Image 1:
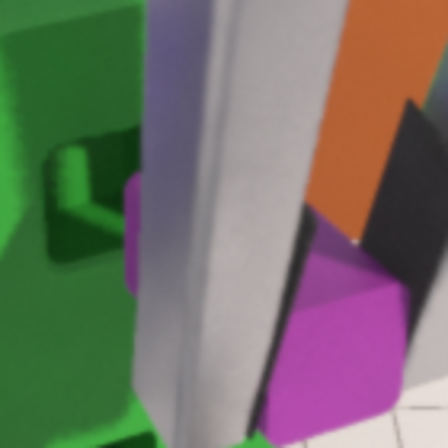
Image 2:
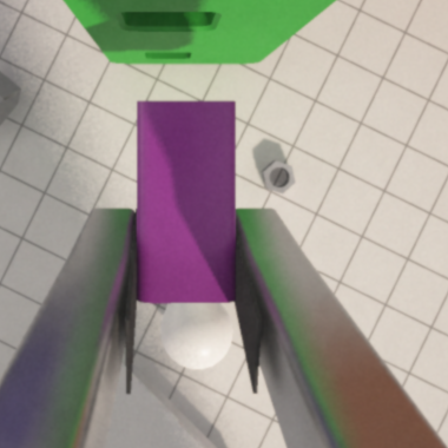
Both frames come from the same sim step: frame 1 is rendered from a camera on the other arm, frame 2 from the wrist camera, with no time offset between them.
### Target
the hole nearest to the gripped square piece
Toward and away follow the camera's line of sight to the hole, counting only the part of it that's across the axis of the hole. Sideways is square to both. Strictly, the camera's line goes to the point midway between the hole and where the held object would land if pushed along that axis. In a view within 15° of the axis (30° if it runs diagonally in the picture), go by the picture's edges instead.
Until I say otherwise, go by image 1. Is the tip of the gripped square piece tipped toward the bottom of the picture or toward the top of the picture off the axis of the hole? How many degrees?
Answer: 0 degrees

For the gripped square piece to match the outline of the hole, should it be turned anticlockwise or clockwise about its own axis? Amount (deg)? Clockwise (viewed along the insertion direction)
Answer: Anticlockwise, 1 degree

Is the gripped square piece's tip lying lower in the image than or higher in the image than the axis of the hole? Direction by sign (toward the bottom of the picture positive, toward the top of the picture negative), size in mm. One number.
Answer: -5.3
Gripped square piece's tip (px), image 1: (188, 221)
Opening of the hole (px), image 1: (110, 197)
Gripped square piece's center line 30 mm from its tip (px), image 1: (303, 332)
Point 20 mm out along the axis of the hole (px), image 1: (175, 263)
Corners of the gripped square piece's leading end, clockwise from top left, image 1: (124, 175), (252, 143), (248, 264), (125, 299)
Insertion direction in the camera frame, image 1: [-0.46, -0.47, 0.75]
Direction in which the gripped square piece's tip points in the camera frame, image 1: [-0.46, -0.47, 0.75]
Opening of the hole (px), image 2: (168, 22)
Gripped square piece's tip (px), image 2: (184, 103)
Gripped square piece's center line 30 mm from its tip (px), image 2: (184, 249)
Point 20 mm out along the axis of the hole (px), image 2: (168, 116)
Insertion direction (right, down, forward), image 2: [0.00, -1.00, 0.01]
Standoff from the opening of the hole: 17.6 mm
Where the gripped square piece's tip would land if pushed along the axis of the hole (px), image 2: (184, 18)
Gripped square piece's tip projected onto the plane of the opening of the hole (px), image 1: (130, 165)

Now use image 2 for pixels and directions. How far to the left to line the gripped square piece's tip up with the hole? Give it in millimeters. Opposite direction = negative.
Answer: +3.4

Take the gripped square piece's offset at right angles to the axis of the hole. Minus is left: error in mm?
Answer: 3.4 mm
